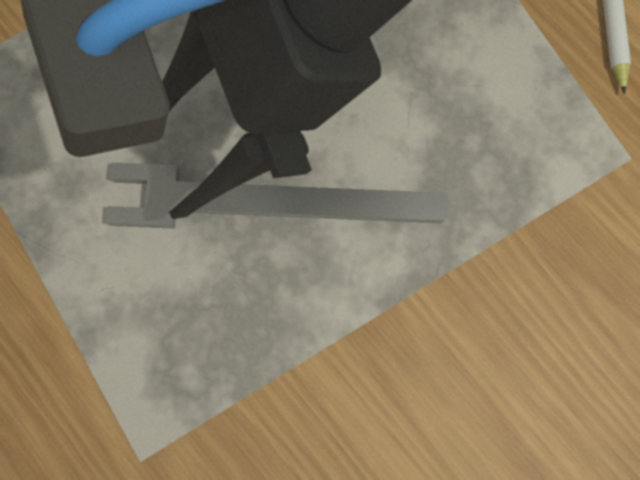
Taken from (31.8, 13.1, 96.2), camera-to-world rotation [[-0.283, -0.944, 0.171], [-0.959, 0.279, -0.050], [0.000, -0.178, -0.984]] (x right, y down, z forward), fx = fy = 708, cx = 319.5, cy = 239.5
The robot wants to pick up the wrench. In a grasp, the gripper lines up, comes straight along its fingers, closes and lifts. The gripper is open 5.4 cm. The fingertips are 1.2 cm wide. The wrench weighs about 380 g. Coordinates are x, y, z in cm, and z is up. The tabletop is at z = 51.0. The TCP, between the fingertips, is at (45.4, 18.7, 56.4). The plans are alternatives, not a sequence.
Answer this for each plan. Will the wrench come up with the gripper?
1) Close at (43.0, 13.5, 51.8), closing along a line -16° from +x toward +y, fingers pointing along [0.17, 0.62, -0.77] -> Yes
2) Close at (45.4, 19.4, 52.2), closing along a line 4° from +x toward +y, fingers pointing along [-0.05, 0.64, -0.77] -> No
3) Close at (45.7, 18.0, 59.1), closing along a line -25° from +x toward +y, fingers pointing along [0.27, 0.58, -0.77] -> No
